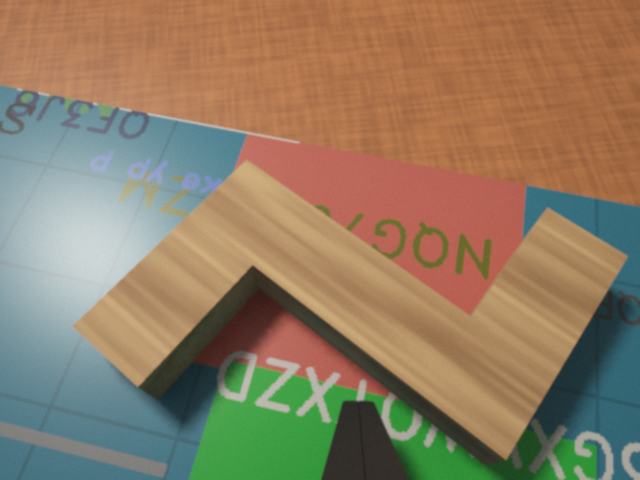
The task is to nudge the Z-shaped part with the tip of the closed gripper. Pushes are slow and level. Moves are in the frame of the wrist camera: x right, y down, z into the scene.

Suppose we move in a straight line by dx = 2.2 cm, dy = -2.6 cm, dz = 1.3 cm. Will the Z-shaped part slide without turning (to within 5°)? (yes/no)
no

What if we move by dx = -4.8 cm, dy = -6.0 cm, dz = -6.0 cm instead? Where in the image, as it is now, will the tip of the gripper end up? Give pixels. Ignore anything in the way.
[67, 141]

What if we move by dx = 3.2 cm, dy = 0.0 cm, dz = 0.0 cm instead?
[478, 411]
